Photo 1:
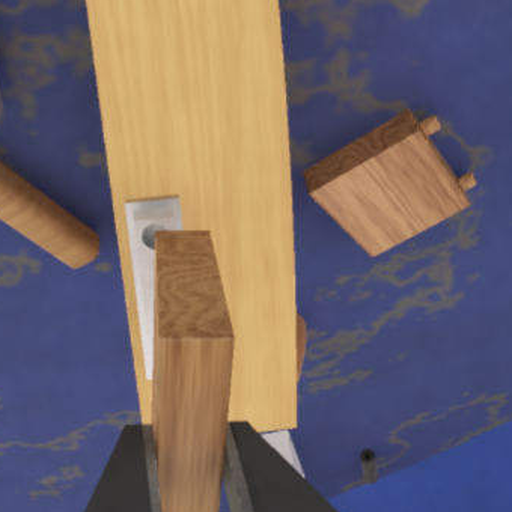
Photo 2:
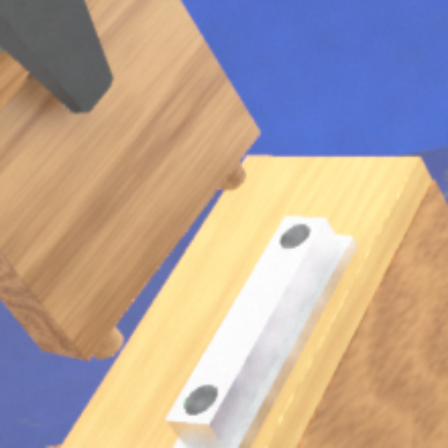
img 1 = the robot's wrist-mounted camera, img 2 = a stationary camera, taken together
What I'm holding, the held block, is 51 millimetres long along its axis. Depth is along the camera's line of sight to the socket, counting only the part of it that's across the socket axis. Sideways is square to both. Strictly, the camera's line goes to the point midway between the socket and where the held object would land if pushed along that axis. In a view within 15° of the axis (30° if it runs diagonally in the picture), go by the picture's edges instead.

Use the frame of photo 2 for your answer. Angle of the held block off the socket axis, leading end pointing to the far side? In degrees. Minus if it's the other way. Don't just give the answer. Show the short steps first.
Leading end at [175, 261]
30 mm back along its center line: [92, 143]
If it were straight, that would be at [94, 141]
The difference has a component of 0.8 px to the near side
At about 3.08 px/mm, that's 0.8 / 3.08 = 0.3 mm
Its tail end leans asin(0.3 / 30) = 1° that way, so its leading end points to the far side
Final answer: +1
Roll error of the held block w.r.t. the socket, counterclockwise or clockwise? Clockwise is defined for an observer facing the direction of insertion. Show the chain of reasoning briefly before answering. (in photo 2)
Across its leading end, its midline runs from [100, 360] to [242, 171]
Matched to the socket, that would run from [112, 362] to [231, 171]
So it's rolled about 7° clockwise
Final answer: Clockwise
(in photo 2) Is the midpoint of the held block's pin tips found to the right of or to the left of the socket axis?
Left
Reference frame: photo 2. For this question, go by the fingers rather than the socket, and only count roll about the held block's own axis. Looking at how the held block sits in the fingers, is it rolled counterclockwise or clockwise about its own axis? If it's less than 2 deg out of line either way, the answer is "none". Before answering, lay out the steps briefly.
Across its leading end, its midline runs from [100, 360] to [242, 171]
Square in the fingers, that would run from [100, 360] to [242, 171]
So it's rolled about 0°
Final answer: none
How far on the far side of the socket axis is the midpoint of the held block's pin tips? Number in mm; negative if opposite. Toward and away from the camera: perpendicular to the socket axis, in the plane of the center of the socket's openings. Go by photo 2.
-0.5
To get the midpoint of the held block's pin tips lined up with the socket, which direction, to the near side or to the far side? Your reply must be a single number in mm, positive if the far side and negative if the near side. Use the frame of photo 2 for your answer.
+0.5
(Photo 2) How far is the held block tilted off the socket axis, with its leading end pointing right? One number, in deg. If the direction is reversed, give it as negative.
+1
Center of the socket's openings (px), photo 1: [163, 307]
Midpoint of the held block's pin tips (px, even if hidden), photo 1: [177, 328]
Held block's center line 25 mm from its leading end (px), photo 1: [182, 389]
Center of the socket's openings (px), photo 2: [249, 313]
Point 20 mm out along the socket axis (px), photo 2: [202, 241]
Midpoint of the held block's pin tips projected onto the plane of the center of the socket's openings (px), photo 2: [223, 333]
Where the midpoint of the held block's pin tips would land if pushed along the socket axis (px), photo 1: [174, 289]
